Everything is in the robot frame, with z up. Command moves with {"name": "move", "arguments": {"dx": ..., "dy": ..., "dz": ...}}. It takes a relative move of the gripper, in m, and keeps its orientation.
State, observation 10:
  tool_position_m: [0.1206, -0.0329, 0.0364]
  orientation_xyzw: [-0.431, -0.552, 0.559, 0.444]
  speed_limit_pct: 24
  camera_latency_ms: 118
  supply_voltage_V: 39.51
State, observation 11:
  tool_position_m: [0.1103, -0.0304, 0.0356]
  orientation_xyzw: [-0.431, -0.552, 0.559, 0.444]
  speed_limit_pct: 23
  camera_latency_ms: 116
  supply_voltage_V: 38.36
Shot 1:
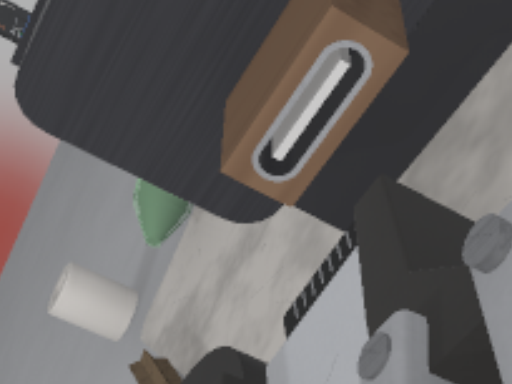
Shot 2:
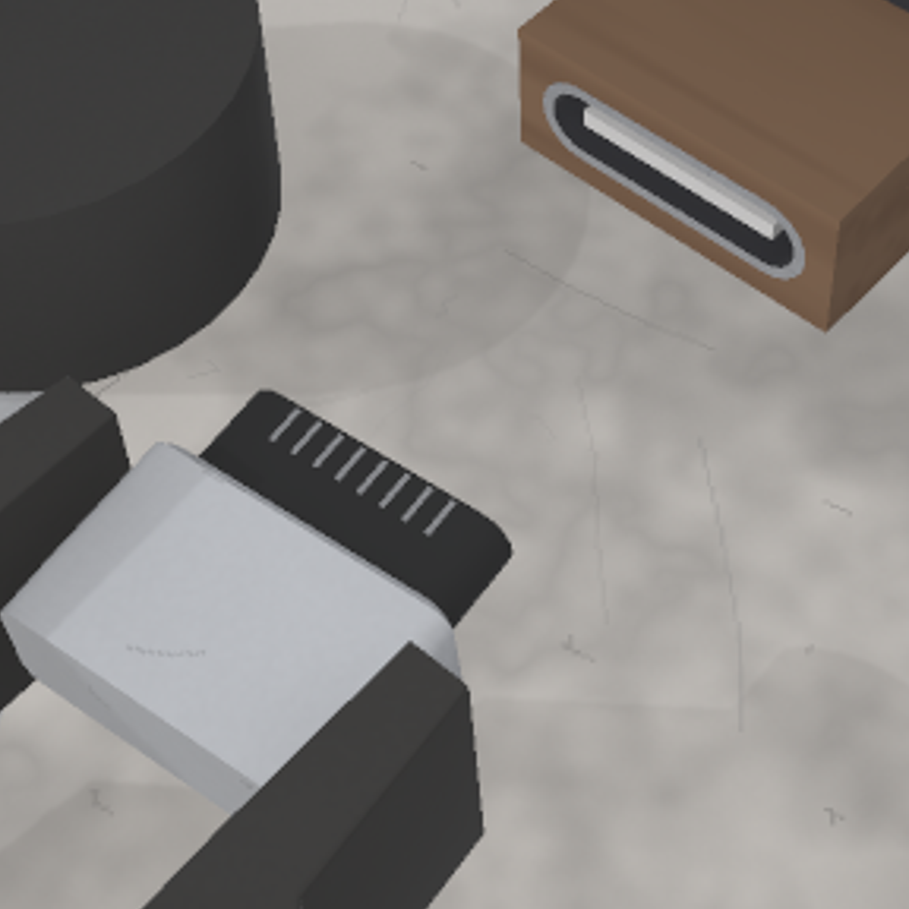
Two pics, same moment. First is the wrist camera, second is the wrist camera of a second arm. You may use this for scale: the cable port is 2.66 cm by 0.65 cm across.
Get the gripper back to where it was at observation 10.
{"name": "move", "arguments": {"dx": 0.0103, "dy": -0.0025, "dz": 0.0008}}
